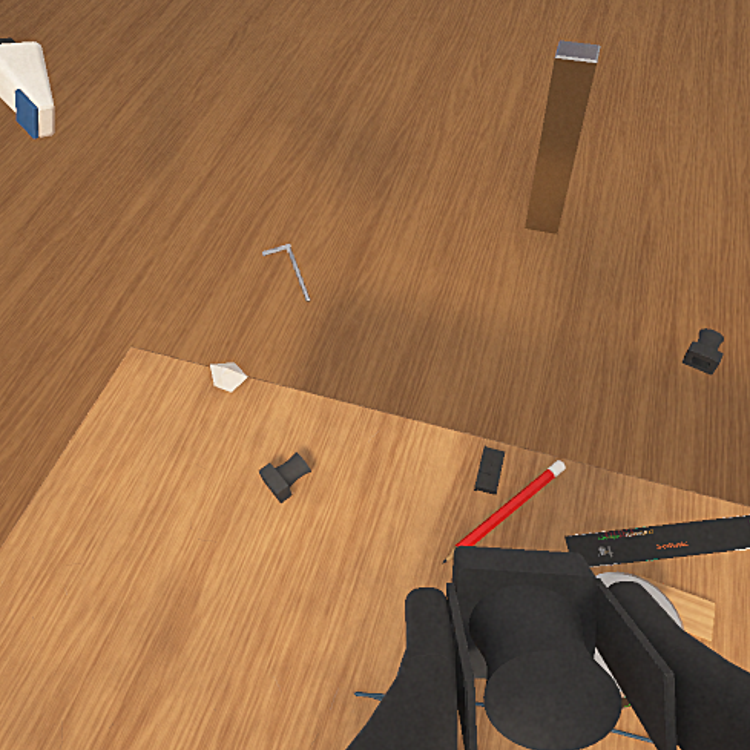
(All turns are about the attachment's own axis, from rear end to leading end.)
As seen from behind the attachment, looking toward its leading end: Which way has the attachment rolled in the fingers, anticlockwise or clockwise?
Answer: clockwise
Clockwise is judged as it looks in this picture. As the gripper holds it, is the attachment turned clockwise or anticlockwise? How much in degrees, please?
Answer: clockwise, 5 deg
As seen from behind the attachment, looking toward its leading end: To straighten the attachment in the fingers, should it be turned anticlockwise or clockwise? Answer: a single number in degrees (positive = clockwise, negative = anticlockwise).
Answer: -5
